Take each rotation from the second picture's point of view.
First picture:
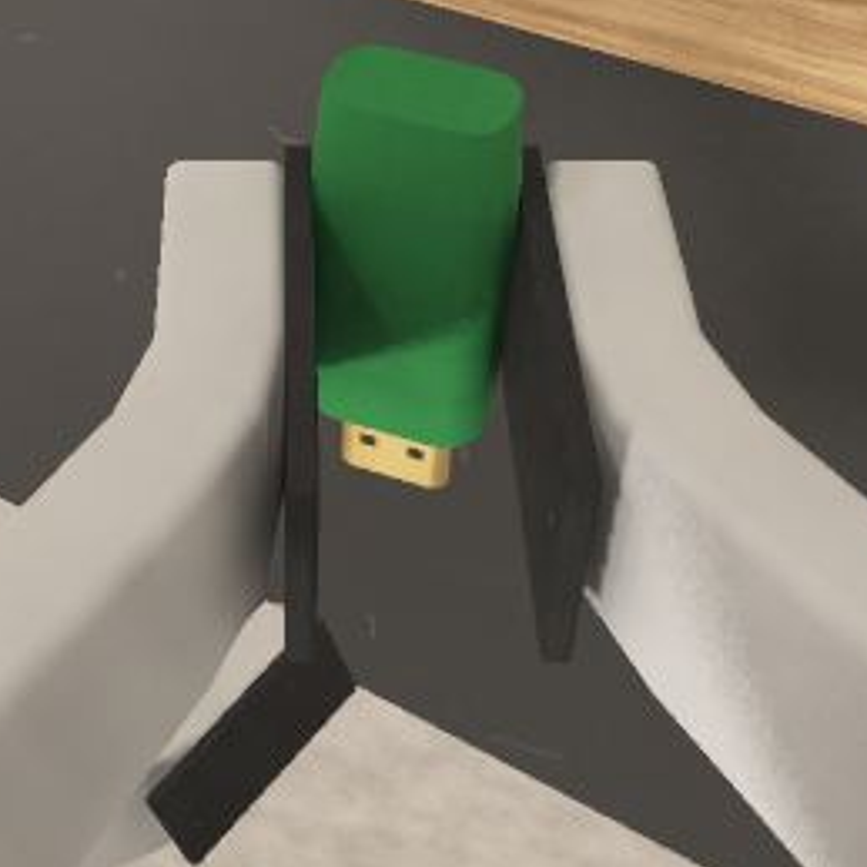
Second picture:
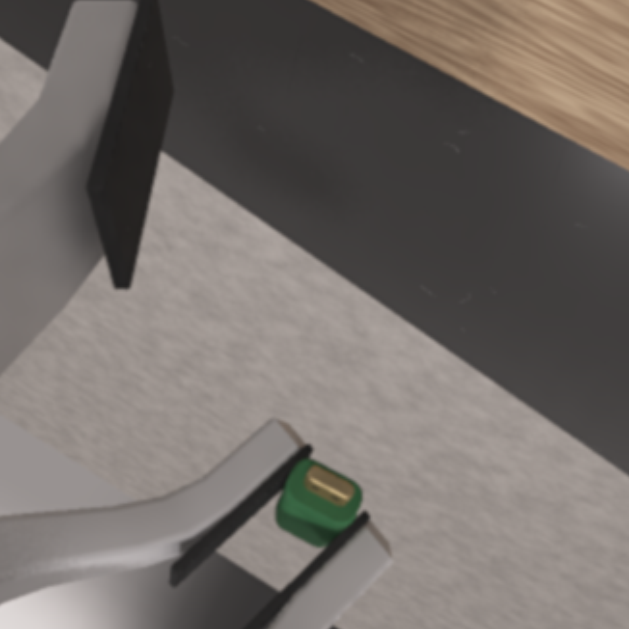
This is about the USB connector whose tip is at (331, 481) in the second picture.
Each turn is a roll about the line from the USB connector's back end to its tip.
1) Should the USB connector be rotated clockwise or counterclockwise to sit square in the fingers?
clockwise
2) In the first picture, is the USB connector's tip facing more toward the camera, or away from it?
away
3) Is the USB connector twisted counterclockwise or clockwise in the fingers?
counterclockwise
